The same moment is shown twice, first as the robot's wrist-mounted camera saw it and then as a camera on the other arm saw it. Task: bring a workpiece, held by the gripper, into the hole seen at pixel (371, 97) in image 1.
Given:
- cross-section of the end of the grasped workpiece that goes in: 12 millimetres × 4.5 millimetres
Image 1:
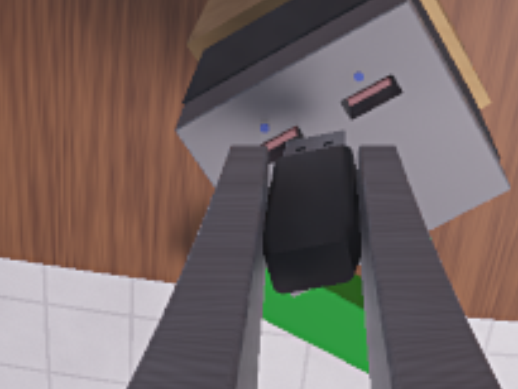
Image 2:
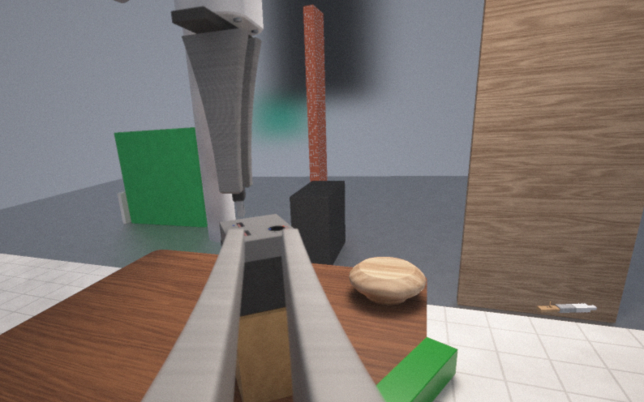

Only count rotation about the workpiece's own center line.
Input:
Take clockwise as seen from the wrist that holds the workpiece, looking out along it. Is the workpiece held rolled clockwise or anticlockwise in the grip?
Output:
anticlockwise

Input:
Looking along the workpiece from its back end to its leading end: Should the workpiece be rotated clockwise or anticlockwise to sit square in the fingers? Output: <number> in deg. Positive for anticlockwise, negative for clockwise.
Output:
-13

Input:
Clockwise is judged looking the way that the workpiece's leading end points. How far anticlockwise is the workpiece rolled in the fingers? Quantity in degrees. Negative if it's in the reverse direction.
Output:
+13

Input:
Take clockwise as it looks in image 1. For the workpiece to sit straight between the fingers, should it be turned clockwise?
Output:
yes
